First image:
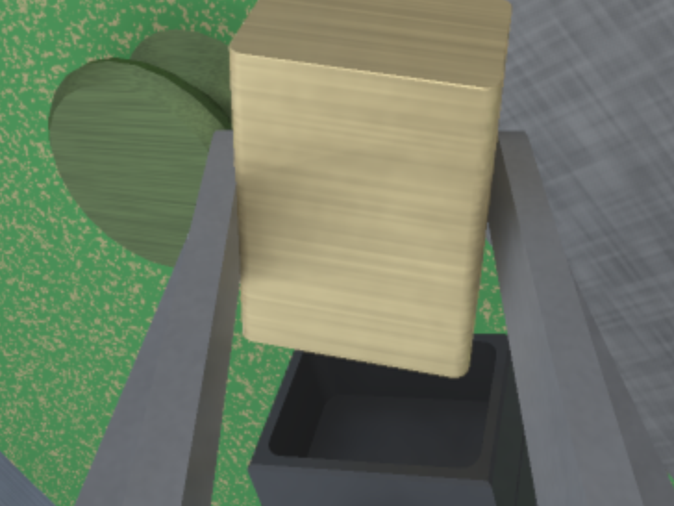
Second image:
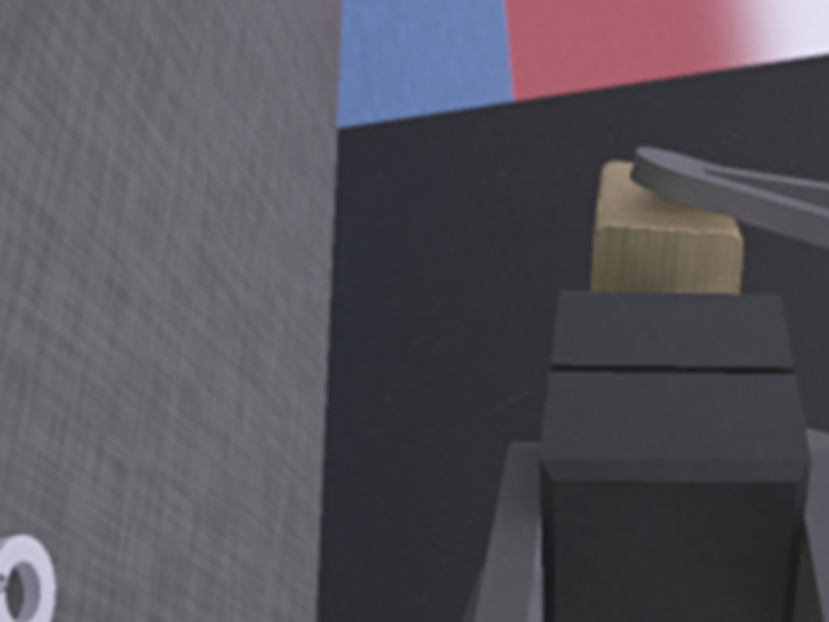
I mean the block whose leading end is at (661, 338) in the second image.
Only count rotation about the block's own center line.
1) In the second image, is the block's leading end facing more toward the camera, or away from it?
toward

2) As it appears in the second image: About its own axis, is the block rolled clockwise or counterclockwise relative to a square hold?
counterclockwise
